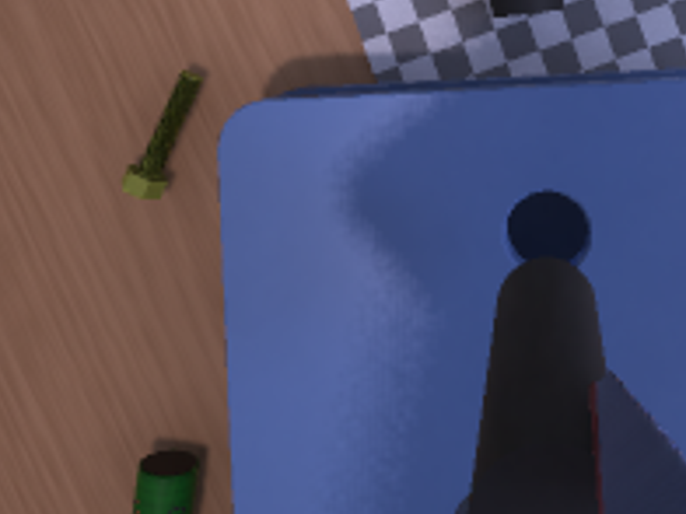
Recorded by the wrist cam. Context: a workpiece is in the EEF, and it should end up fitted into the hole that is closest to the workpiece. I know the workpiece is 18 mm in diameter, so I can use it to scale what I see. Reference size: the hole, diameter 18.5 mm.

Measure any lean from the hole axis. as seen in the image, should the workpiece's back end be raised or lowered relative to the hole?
it should be raised.
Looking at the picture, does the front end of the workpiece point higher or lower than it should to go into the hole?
higher
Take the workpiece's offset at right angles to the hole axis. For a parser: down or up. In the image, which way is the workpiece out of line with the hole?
down
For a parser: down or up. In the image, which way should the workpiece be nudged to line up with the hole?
up
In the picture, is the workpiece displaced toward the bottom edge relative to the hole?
Yes
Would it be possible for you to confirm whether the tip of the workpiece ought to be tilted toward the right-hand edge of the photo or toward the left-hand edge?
It ought to be tilted toward the right-hand edge.
